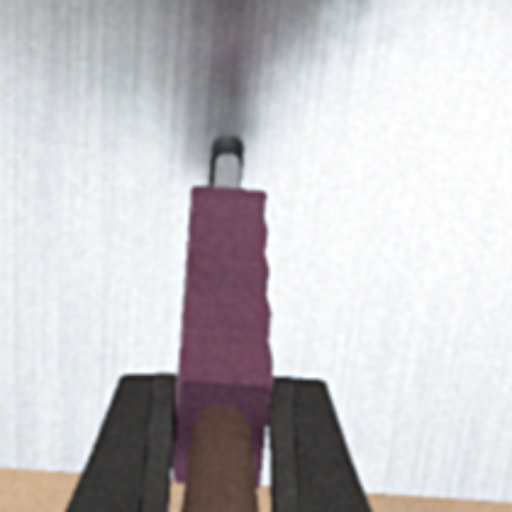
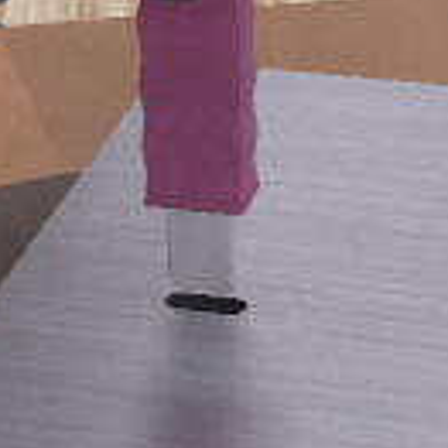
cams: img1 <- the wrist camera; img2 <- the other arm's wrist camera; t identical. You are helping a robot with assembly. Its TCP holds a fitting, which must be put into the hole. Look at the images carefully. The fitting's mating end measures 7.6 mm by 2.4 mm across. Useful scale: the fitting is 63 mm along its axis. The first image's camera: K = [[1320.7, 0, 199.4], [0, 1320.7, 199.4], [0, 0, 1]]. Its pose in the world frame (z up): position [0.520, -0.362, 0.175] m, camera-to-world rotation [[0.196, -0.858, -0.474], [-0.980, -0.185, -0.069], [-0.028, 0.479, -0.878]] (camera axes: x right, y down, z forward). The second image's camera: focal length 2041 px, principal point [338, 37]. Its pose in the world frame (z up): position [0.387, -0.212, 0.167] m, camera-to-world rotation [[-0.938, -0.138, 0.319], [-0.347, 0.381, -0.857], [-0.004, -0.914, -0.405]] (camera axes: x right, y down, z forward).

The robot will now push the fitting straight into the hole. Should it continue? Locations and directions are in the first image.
Yes. It's lined up and straight, so slide it straight in.

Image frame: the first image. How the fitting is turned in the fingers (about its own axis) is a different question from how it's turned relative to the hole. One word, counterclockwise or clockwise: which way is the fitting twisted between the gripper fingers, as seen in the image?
clockwise

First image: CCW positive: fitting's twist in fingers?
-3°
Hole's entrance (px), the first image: [225, 173]
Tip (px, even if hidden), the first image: [226, 182]
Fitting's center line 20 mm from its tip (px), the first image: [223, 293]
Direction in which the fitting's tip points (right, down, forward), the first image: [0.03, -0.48, 0.88]
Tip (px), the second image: [205, 287]
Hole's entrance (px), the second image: [206, 303]
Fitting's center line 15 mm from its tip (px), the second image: [200, 153]
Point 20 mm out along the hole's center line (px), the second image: [199, 125]
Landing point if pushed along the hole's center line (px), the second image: [205, 303]
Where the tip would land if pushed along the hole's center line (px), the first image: [226, 173]
